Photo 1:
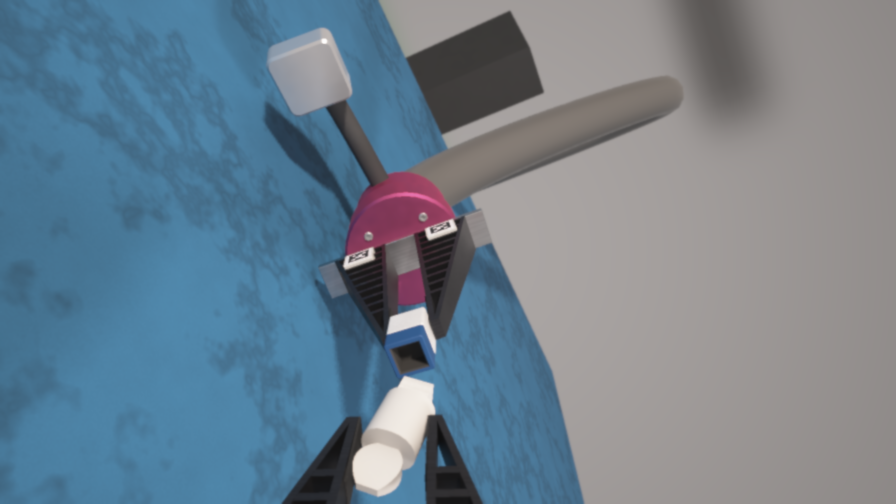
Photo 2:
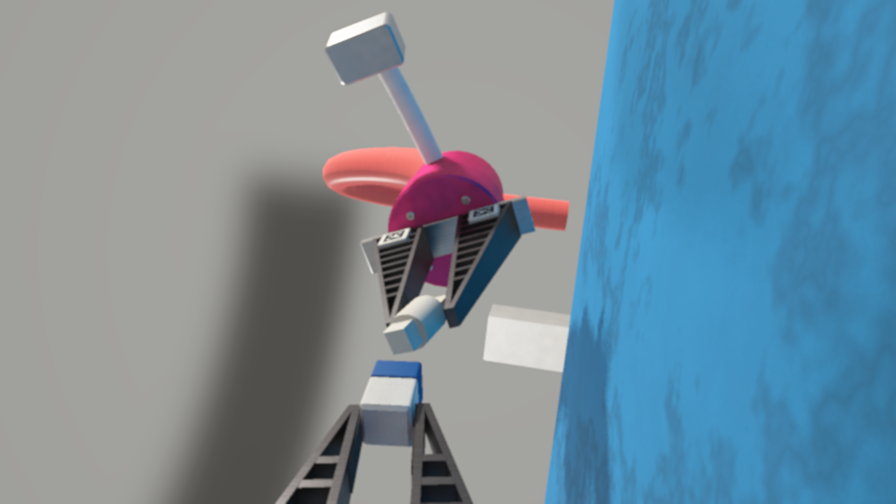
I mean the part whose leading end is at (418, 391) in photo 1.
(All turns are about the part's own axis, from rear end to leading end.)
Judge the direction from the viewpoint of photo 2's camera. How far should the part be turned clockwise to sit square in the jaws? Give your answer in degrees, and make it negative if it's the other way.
6

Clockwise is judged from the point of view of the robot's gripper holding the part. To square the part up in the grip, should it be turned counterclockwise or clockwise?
Counterclockwise
